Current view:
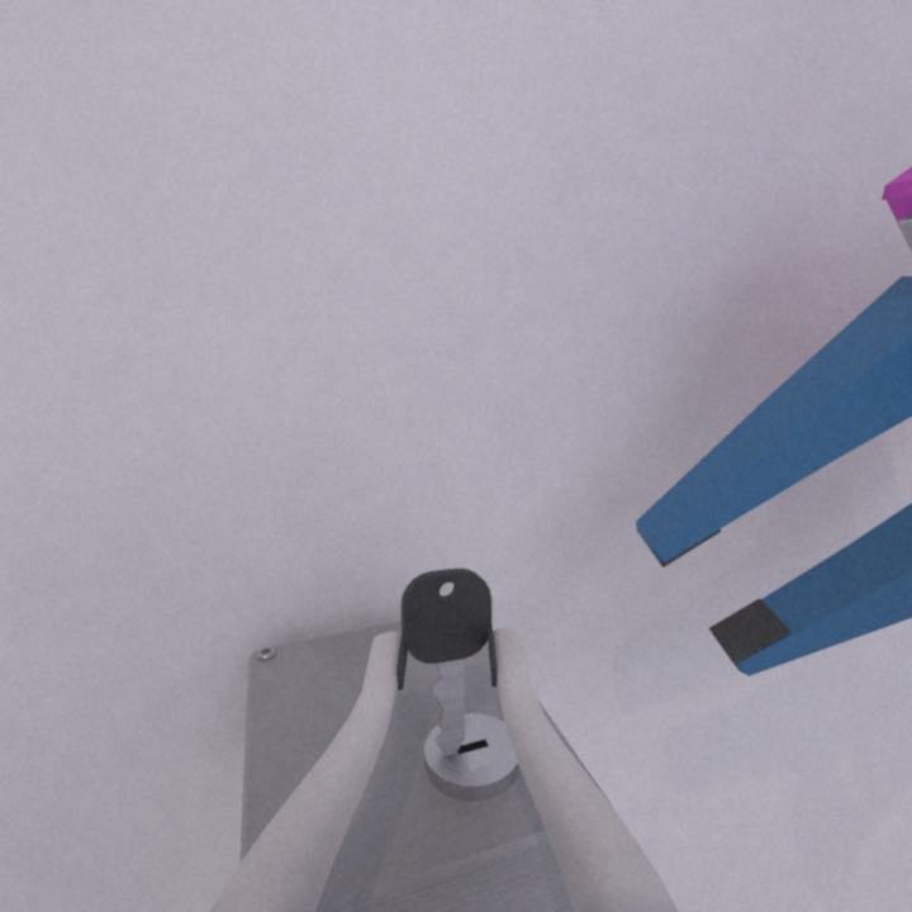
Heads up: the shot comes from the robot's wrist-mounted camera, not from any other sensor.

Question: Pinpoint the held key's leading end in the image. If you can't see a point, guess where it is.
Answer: (449, 752)

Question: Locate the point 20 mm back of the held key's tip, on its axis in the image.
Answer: (447, 669)

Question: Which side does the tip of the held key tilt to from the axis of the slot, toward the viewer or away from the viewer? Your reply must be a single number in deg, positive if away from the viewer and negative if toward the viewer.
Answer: -8

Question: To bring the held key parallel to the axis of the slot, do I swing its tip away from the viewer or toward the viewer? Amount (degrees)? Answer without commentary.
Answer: 8° away

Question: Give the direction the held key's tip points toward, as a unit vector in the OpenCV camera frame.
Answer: [0.01, 0.99, 0.12]

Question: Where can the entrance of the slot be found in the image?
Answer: (472, 746)

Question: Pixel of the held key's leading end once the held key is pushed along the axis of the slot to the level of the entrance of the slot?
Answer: (449, 753)

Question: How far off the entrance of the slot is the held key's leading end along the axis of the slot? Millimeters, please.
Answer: 0.3 mm

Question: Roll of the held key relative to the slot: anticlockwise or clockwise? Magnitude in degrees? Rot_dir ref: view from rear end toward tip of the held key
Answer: 1° clockwise

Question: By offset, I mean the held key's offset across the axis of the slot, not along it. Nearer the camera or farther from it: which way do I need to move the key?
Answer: Farther from it.

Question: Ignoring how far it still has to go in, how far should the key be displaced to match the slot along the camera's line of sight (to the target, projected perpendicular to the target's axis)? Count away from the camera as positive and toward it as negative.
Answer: +1.7 mm

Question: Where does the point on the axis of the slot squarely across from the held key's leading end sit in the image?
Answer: (472, 745)

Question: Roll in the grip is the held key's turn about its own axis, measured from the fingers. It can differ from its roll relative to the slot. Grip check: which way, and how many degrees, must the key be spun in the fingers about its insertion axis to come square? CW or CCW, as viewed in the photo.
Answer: CW 18°

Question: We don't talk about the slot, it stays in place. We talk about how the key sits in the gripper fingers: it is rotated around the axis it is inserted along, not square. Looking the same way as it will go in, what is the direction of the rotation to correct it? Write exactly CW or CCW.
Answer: CW

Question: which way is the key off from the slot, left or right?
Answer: left

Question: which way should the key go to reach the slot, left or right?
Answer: right
